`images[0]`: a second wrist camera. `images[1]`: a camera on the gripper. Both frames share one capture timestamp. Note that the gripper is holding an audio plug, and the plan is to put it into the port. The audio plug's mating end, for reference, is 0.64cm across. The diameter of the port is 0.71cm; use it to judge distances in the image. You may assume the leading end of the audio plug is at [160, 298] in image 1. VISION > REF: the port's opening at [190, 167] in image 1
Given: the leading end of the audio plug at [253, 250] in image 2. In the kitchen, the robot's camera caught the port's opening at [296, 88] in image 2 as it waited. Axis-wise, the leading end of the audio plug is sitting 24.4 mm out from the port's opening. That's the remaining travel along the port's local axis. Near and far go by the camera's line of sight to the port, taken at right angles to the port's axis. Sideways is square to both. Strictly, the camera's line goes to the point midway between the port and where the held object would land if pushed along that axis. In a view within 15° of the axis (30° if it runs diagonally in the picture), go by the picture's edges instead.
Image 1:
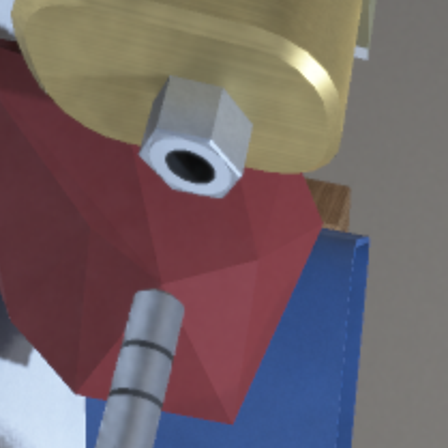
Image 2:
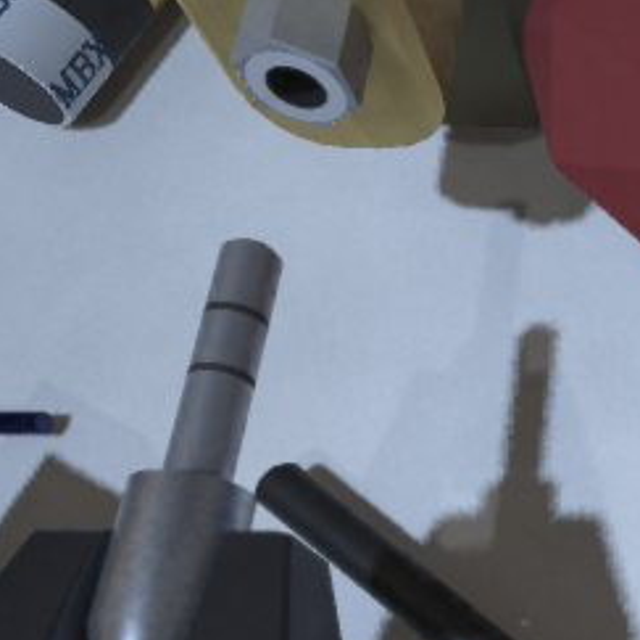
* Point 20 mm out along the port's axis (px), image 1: [165, 273]
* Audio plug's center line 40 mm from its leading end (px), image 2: [171, 584]
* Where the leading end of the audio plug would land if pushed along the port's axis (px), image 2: [294, 86]
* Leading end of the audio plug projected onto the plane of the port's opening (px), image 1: [192, 166]
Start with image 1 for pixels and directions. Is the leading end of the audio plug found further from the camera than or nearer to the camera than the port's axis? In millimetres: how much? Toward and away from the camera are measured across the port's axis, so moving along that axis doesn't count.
Nearer, 0.2 mm
